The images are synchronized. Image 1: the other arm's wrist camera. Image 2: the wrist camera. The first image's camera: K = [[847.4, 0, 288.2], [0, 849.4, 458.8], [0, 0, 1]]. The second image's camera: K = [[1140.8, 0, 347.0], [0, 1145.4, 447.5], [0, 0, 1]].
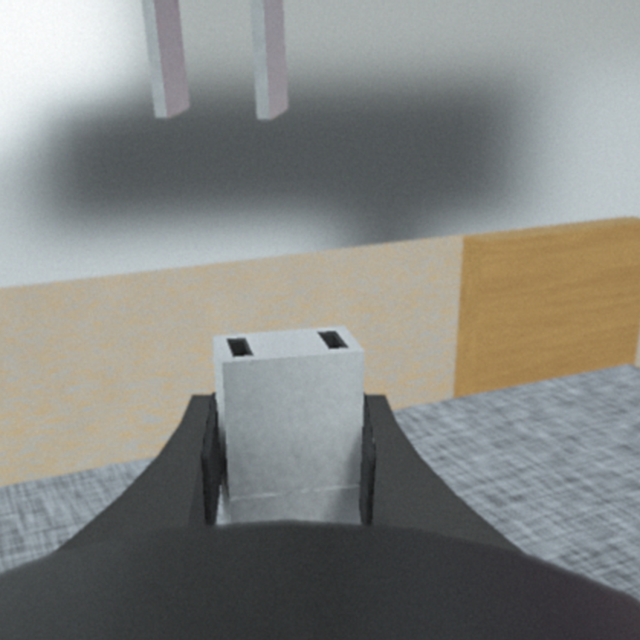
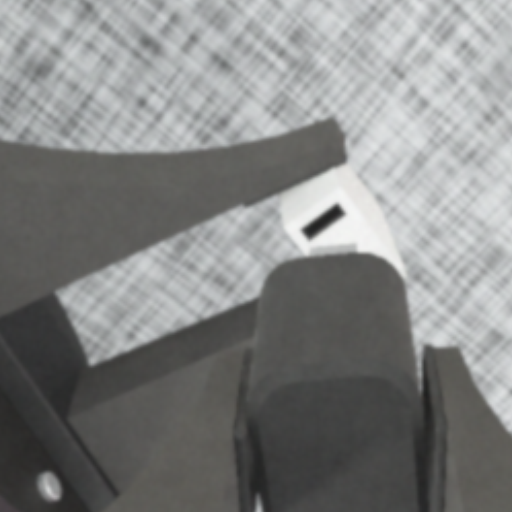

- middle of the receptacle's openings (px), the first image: [286, 343]
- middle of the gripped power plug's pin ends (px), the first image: [222, 116]
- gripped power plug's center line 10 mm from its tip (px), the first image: [214, 20]
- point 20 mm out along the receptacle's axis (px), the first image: [283, 188]
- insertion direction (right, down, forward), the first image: [0.02, 0.89, 0.45]
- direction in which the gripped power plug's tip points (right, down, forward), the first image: [0.05, 0.85, 0.53]
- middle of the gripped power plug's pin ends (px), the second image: [338, 293]
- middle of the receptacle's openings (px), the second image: [346, 252]
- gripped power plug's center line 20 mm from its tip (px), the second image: [339, 363]
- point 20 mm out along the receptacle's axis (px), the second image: [362, 305]
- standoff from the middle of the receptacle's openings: 28 mm
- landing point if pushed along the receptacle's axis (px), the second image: [319, 218]
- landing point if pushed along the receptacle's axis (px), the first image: [233, 347]
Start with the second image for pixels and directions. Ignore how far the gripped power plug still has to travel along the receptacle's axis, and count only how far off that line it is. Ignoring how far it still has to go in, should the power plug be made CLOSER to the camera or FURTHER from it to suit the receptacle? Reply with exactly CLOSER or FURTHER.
FURTHER
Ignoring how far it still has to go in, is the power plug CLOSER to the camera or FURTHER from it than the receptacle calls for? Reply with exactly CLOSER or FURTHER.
CLOSER
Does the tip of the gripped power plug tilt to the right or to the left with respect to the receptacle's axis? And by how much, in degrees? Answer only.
right, 5 degrees
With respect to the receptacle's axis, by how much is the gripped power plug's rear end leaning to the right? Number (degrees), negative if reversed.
-5
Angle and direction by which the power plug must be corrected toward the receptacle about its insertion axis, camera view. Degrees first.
30° counterclockwise
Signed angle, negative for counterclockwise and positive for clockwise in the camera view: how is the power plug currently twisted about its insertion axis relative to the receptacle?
30°
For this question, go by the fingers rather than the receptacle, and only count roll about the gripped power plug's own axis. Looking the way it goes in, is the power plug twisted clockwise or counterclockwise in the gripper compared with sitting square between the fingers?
It's twisted counterclockwise in the gripper.
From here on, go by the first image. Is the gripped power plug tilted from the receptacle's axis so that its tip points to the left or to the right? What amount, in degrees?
right, 2 degrees
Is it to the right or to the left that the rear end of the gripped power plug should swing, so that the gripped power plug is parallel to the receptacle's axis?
right
